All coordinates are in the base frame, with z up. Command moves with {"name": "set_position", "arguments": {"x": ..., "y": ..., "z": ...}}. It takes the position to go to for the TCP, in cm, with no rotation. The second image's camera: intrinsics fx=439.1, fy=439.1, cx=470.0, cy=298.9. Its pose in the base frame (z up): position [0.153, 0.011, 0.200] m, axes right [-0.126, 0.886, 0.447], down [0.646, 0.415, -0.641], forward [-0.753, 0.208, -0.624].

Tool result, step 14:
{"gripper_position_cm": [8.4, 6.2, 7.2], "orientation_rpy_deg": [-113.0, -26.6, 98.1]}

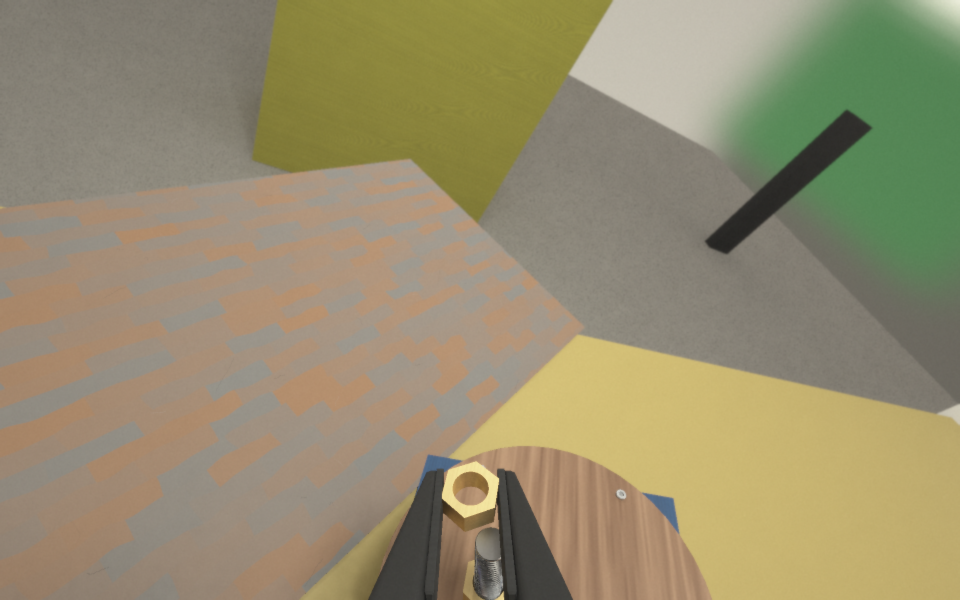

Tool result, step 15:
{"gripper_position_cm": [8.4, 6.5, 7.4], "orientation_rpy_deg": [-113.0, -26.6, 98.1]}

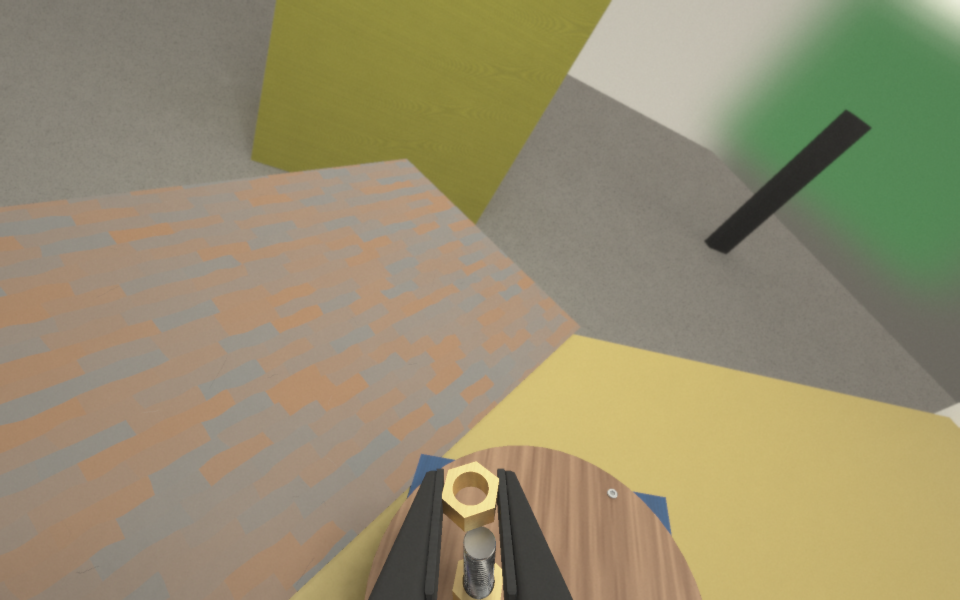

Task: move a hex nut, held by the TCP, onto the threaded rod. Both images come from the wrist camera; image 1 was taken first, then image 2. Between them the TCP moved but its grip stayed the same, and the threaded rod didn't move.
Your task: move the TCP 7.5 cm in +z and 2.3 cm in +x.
{"name": "set_position", "arguments": {"x": 10.7, "y": 6.5, "z": 14.9}}

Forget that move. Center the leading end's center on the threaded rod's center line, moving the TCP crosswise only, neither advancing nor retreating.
{"name": "set_position", "arguments": {"x": 9.5, "y": 6.8, "z": 7.6}}

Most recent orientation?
[-113.0, -26.6, 98.1]

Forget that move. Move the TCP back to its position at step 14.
{"name": "set_position", "arguments": {"x": 8.4, "y": 6.2, "z": 7.2}}
